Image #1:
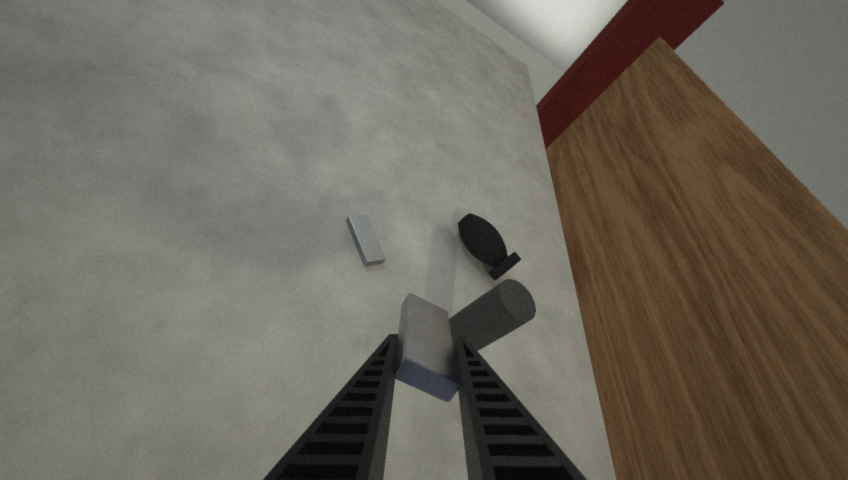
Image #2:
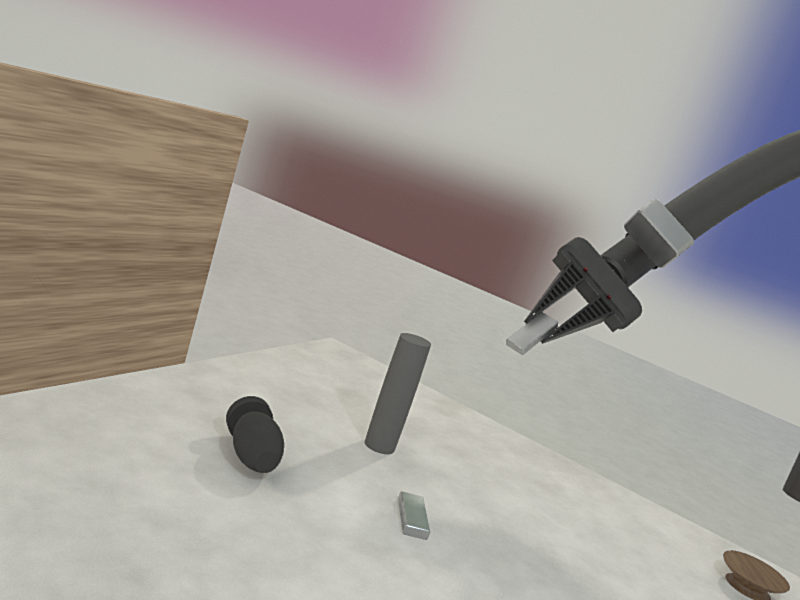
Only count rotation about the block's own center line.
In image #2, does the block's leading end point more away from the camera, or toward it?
Toward
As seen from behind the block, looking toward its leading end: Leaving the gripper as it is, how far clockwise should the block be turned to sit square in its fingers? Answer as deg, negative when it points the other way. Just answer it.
-28
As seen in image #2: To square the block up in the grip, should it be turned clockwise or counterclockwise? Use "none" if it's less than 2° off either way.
Clockwise
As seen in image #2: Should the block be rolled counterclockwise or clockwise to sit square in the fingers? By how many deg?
28° clockwise
